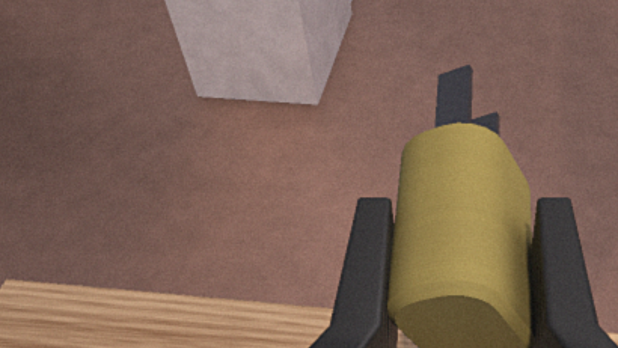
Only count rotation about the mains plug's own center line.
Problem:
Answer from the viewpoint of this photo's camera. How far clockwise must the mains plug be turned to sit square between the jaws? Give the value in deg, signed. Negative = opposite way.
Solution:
+25

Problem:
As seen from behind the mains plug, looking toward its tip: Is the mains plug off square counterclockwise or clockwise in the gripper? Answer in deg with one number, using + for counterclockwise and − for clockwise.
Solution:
+25

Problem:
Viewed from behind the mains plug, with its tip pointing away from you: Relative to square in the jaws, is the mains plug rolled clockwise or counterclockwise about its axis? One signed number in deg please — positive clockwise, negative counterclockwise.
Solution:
-25
